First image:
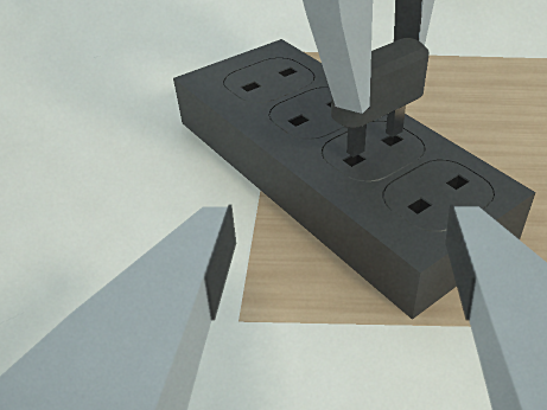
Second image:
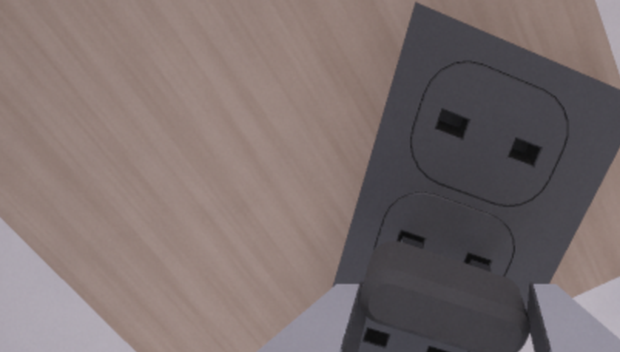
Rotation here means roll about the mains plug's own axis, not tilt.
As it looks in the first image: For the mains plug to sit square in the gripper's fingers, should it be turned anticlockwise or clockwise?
anticlockwise
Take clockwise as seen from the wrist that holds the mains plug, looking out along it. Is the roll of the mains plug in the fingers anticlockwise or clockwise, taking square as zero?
clockwise
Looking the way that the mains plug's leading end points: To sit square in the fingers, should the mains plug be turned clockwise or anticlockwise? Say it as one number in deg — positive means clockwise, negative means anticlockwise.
-20
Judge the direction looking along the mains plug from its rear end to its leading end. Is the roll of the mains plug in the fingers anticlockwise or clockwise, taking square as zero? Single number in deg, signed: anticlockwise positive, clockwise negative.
-20
